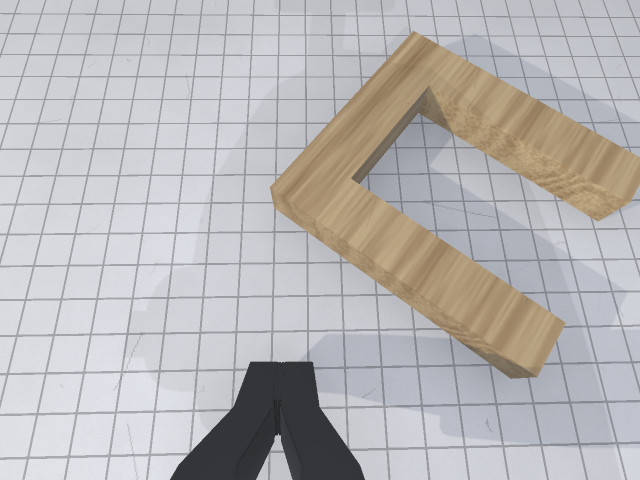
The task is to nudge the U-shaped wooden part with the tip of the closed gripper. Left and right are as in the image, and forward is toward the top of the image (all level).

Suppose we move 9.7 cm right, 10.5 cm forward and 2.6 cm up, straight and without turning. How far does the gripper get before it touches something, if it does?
About 4.5 cm

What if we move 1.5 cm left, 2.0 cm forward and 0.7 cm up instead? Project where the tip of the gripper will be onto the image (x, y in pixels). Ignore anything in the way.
(240, 318)

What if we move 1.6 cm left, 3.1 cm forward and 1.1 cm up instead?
(236, 286)
